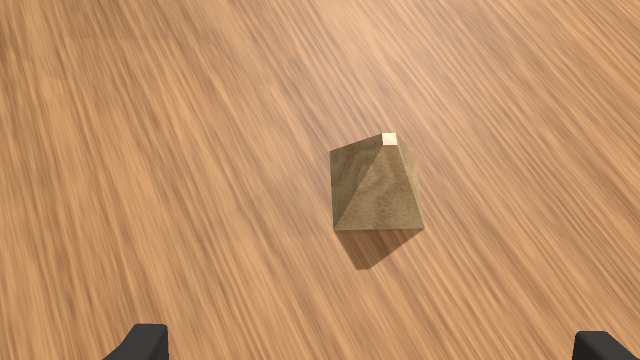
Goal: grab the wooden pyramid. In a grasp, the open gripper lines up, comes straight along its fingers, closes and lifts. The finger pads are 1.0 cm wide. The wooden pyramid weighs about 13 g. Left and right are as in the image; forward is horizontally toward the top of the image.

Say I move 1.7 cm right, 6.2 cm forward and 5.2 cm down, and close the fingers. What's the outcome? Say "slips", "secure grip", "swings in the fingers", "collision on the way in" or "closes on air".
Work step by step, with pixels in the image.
Open fingertips: (281, 190) and (504, 195)
Their height above the table: 3.2 cm
Way in: clear.
Between the pads: nothing. They close 1.0 cm short of it.
Answer: closes on air
